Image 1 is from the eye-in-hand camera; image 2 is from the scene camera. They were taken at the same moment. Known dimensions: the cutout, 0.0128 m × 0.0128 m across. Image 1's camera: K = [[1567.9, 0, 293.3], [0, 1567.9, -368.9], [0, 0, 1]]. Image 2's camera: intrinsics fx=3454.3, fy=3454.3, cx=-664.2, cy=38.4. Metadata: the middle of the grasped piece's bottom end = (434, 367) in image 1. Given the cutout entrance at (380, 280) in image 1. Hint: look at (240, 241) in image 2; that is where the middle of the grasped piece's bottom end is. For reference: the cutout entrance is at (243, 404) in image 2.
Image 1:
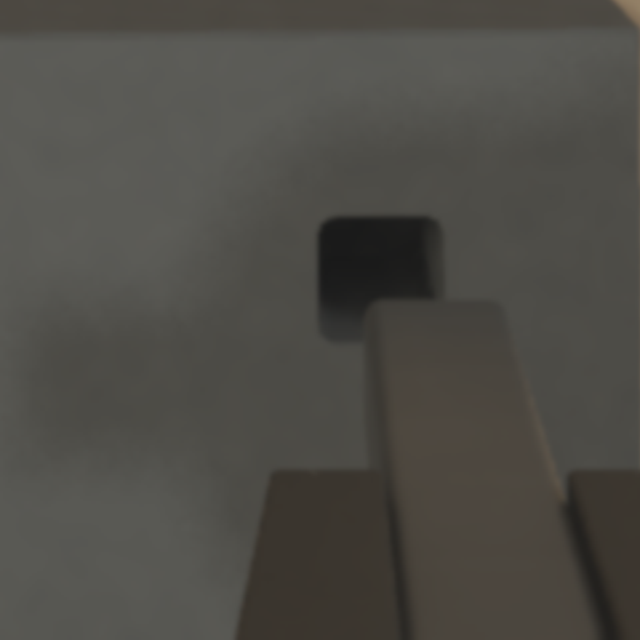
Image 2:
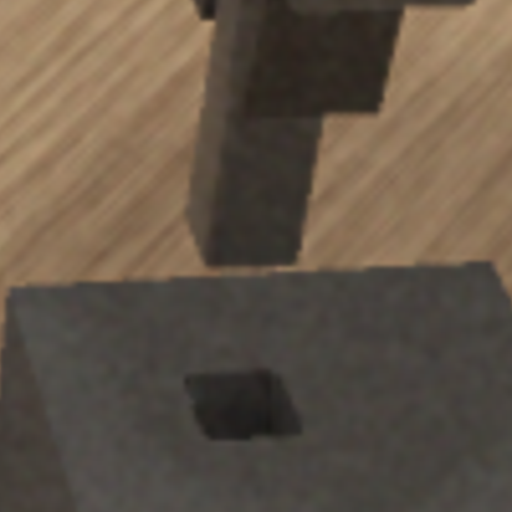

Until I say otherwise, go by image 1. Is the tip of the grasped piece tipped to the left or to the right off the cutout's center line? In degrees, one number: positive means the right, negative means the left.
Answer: 1

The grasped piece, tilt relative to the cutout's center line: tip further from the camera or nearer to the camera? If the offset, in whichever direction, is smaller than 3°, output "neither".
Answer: neither

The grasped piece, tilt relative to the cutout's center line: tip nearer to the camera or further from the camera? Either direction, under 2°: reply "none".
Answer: none

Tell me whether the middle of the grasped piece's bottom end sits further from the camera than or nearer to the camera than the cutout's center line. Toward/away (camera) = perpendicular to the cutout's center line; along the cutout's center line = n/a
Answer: nearer

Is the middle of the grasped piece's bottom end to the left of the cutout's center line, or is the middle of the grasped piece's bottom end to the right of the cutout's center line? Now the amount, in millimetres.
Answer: 3 mm right

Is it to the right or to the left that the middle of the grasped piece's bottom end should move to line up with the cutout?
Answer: left
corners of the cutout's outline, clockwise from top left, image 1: (317, 217), (443, 216), (443, 342), (317, 344)
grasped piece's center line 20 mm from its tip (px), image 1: (459, 495)
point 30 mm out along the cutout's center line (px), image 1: (405, 426)
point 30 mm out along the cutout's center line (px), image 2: (271, 222)
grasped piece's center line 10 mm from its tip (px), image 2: (250, 179)
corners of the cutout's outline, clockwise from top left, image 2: (181, 374), (279, 369), (305, 435), (205, 440)
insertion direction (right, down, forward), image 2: [0.03, 0.82, 0.58]
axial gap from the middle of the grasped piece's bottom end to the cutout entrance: 25 mm
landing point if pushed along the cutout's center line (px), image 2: (218, 390)
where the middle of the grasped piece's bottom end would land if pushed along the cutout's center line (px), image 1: (409, 255)
